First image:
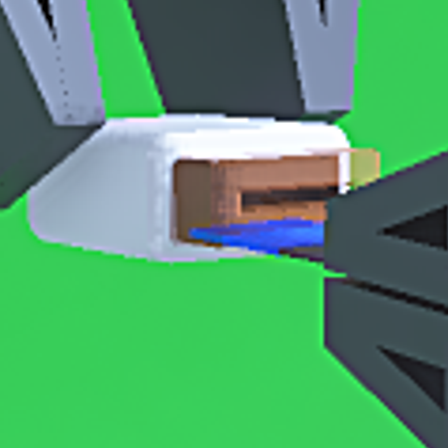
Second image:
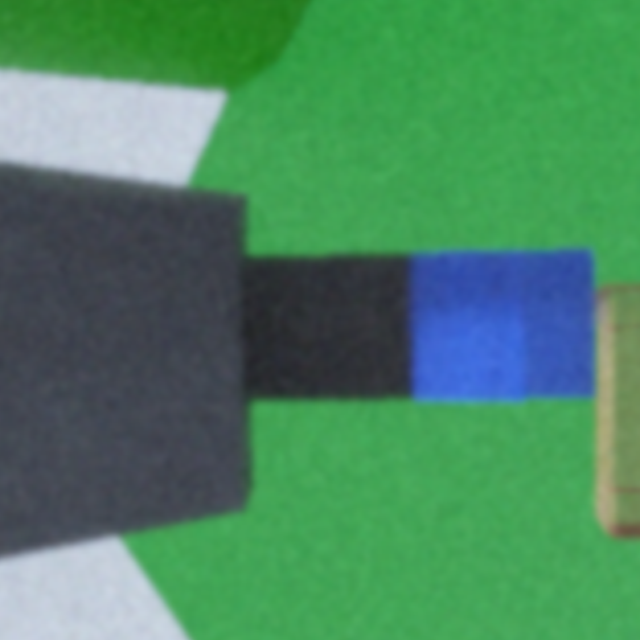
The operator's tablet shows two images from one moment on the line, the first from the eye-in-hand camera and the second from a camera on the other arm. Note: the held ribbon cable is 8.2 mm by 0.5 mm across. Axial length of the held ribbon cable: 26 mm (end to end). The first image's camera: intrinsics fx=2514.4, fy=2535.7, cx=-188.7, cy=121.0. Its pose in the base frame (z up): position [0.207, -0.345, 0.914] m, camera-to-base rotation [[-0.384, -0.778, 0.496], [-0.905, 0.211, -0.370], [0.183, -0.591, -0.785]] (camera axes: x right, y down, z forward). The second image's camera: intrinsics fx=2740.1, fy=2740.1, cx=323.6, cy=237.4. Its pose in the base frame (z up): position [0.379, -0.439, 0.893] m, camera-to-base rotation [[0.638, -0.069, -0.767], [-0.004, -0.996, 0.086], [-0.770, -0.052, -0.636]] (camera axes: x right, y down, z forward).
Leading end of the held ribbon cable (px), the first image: [243, 227]
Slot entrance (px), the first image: [300, 199]
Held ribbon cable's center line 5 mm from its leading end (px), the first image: [287, 236]
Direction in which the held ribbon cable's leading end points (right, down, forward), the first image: [-0.40, -0.07, 0.91]
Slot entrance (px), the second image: [601, 409]
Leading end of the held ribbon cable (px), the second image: [594, 323]
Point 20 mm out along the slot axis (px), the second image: [235, 415]
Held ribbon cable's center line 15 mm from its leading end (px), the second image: [322, 327]
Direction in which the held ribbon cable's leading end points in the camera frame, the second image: [1.00, -0.02, -0.04]
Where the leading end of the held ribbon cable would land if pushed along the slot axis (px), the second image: [597, 323]
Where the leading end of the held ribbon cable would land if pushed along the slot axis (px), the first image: [242, 227]

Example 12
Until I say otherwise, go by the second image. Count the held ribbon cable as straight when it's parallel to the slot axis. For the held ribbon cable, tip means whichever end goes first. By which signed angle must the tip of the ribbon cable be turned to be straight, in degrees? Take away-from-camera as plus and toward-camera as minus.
+2°

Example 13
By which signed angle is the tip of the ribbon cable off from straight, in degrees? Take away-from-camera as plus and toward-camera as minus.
-2°

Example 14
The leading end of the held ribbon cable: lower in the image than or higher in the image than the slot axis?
Higher

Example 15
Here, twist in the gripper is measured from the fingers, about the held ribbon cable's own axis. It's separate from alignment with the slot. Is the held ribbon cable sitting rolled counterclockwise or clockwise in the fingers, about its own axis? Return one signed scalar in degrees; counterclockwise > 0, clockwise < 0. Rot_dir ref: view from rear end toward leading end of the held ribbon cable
1

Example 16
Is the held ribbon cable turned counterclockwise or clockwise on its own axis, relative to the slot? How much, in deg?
Counterclockwise, 1 deg

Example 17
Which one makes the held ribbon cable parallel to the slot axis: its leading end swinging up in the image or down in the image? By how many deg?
0 deg
